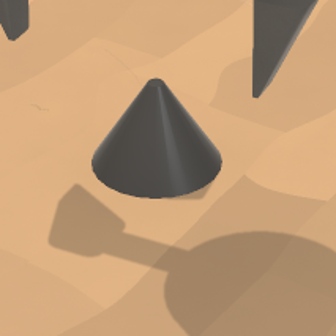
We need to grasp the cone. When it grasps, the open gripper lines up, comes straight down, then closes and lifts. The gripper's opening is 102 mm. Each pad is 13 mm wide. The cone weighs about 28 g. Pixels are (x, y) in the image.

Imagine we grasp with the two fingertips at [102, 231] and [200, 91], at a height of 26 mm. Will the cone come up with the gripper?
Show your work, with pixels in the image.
Way in: clear.
The fingers overlap it by 7 mm from their tips.
They only catch its edge, so the first finger pushes it aside.
Answer: No.
